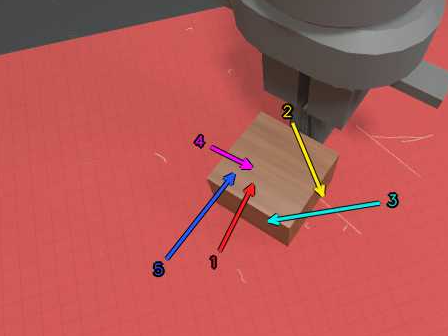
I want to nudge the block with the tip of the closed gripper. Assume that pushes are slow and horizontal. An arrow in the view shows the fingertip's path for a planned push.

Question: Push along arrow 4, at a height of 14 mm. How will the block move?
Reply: It slides along with almost no turn.
